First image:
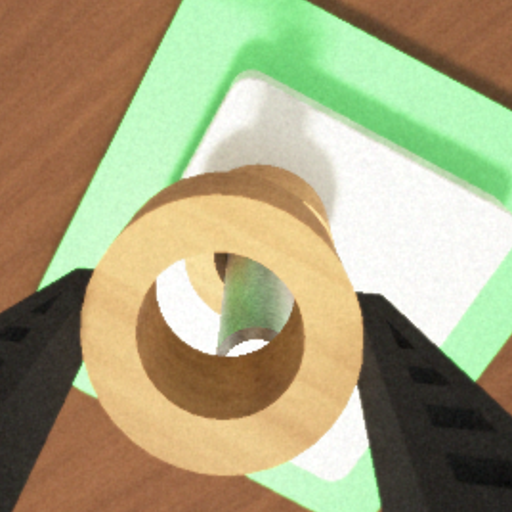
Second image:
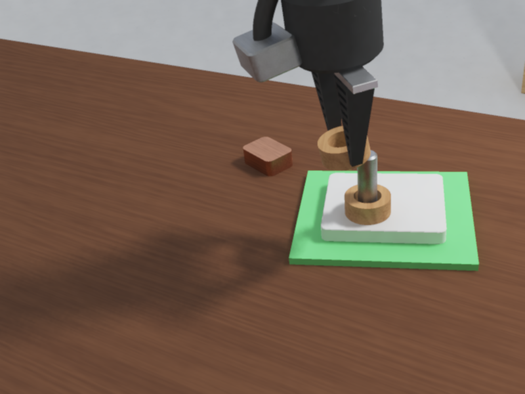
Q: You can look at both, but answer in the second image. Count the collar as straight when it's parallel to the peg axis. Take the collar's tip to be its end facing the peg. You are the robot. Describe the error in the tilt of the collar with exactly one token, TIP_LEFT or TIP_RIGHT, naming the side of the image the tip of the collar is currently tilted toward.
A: TIP_RIGHT
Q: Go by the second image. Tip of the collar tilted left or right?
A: Right
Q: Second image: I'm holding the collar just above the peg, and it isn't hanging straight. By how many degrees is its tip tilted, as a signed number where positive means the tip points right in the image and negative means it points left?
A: 9.3°
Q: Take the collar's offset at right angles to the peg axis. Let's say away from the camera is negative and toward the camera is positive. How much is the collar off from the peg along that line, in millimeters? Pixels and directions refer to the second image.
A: +14.2 mm
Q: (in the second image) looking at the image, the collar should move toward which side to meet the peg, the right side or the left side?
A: the right side
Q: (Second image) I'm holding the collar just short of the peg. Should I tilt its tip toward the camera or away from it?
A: Toward the camera.
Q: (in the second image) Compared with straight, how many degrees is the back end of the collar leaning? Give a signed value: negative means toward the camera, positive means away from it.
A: -3.0°
